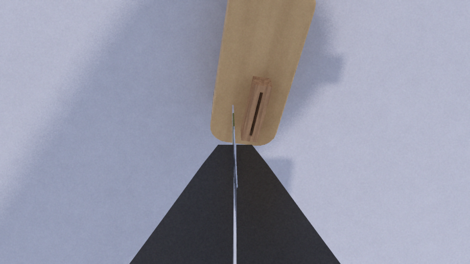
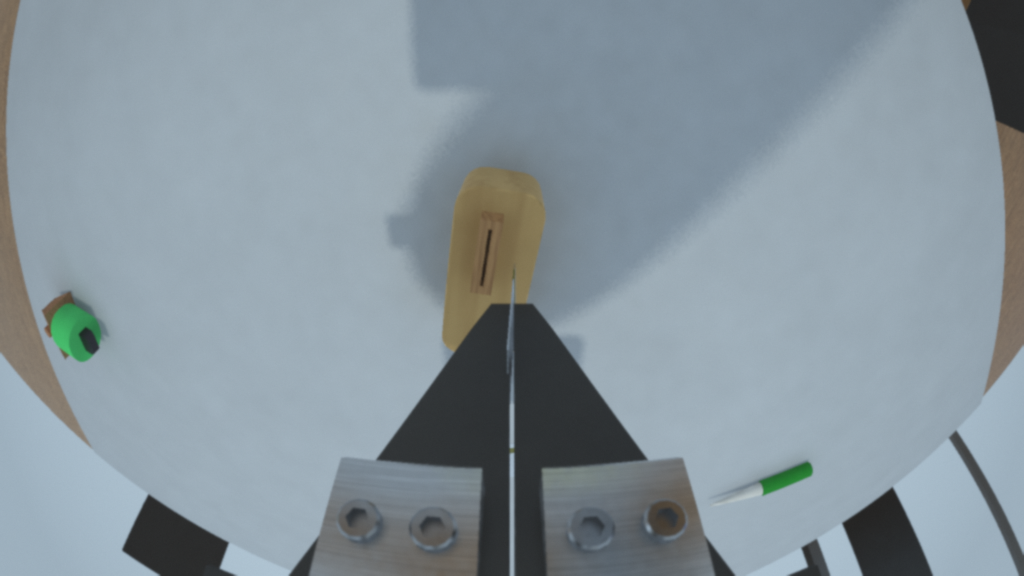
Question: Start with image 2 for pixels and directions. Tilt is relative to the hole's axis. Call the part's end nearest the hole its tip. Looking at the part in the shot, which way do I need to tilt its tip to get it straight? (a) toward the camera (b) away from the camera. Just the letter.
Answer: a
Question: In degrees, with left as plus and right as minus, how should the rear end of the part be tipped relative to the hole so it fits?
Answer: -2°
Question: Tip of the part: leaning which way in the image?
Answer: Right
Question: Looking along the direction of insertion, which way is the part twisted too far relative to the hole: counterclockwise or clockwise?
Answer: counterclockwise
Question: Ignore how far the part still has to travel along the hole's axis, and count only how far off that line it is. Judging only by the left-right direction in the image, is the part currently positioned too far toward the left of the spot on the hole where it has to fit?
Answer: No
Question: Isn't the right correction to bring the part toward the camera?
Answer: Yes
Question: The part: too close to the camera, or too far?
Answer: Too far
